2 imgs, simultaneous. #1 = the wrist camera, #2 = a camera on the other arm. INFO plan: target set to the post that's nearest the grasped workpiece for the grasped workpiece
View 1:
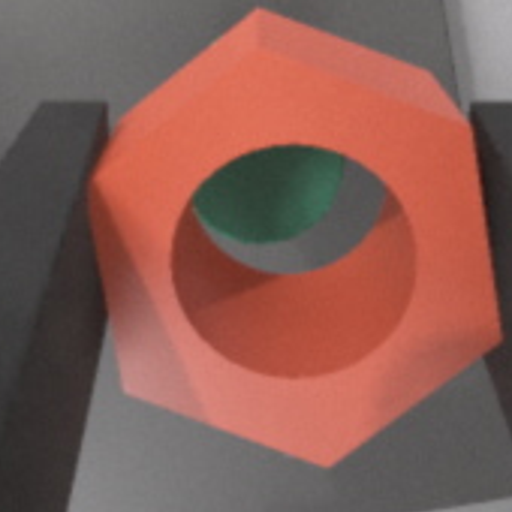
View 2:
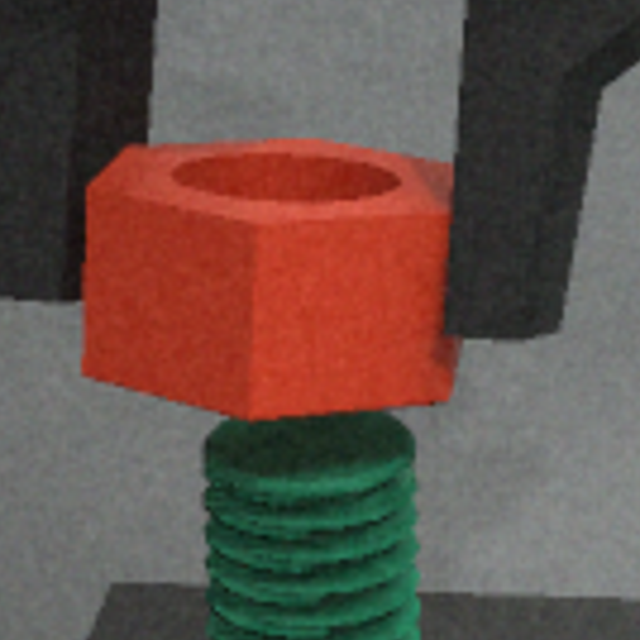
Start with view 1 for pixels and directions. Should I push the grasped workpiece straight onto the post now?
No. Tilt the grasped workpiece's tail end 7° up in the image, pivoting on its leading end. Move the grasped workpiece 2.2 mm left. Then guide it straight on.
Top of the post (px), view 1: (259, 161)
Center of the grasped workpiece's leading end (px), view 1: (287, 180)
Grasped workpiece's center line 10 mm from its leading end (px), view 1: (291, 237)
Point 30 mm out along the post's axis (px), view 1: (273, 310)
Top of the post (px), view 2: (308, 438)
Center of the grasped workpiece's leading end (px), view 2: (278, 362)
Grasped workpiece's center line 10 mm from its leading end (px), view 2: (283, 226)
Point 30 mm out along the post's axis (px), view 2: (299, 37)
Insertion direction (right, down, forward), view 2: [0.02, 0.96, 0.26]
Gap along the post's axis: 5.7 mm
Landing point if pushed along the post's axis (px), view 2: (280, 435)
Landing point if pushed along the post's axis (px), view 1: (283, 162)
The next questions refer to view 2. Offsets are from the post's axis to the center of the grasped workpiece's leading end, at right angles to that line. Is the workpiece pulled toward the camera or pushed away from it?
pushed
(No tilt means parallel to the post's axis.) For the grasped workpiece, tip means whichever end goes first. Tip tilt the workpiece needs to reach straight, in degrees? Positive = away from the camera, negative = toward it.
+6°
